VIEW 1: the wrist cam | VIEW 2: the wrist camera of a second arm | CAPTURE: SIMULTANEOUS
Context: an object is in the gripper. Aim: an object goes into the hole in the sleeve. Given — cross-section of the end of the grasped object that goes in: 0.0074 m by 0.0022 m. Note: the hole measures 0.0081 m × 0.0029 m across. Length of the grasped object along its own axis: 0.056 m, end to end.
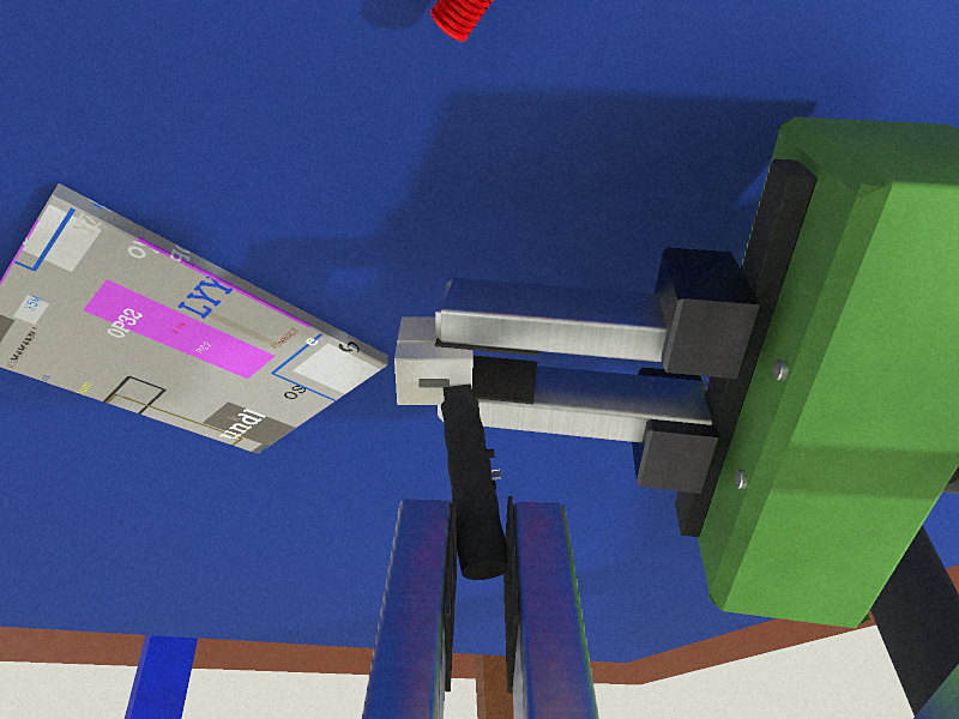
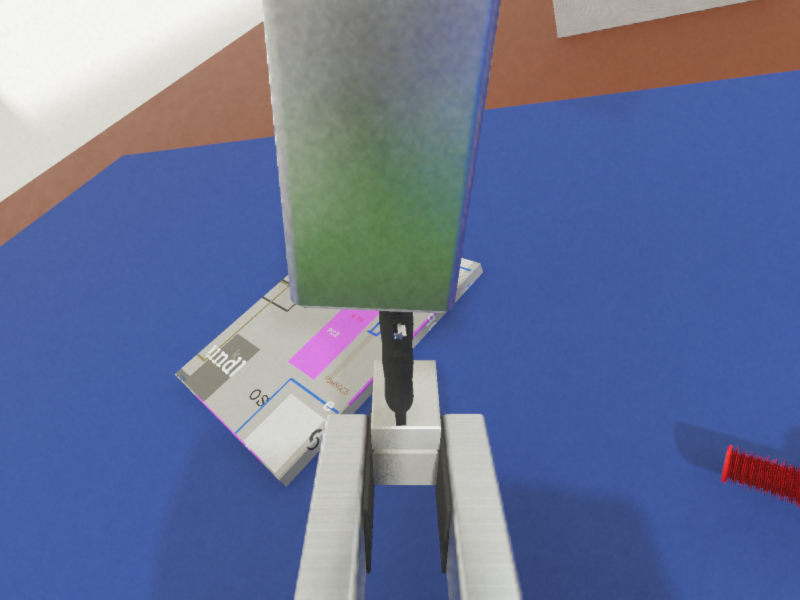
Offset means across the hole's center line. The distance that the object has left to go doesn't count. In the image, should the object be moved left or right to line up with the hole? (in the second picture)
Right
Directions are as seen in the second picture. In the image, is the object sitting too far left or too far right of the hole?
Left
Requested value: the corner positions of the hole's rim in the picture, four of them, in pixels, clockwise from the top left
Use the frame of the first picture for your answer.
(418, 378), (449, 378), (449, 387), (418, 387)
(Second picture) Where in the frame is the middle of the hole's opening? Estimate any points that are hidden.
(405, 391)
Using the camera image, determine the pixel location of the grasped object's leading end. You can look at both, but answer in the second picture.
(399, 411)
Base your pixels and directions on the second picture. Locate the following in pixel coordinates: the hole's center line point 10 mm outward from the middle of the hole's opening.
(405, 360)
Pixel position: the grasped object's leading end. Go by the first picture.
(457, 388)
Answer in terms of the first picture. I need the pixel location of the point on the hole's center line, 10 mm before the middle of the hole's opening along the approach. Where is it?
(432, 406)
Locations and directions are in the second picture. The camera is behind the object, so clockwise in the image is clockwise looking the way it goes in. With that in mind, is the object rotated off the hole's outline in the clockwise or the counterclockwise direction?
It's rotated off in the counterclockwise direction.
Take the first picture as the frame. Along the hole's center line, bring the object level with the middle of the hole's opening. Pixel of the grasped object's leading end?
(457, 387)
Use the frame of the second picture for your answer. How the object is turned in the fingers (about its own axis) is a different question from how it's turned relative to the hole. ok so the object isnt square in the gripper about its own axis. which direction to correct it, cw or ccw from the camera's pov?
cw
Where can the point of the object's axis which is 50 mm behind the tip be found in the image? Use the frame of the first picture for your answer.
(481, 542)
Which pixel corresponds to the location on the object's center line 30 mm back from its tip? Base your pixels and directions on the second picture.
(396, 317)
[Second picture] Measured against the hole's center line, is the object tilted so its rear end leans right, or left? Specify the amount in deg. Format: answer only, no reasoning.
Left, 1 deg
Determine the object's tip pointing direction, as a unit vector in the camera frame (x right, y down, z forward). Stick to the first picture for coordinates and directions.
[-0.12, -0.56, 0.82]
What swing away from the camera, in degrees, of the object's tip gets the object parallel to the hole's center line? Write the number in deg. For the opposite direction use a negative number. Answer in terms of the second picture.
-6
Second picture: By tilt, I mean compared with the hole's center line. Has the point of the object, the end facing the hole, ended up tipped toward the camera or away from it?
Away from it
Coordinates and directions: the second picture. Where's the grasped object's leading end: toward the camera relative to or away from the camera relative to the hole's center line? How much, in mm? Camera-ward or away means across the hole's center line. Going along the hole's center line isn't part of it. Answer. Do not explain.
Toward, 6.1 mm
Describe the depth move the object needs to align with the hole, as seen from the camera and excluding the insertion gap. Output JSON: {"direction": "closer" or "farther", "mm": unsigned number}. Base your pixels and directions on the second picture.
{"direction": "farther", "mm": 6.1}
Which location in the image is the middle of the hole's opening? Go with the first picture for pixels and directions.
(434, 383)
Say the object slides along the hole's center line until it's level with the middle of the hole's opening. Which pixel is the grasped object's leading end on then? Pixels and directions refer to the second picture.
(399, 412)
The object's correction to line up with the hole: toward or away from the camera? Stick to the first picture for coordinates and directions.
Toward
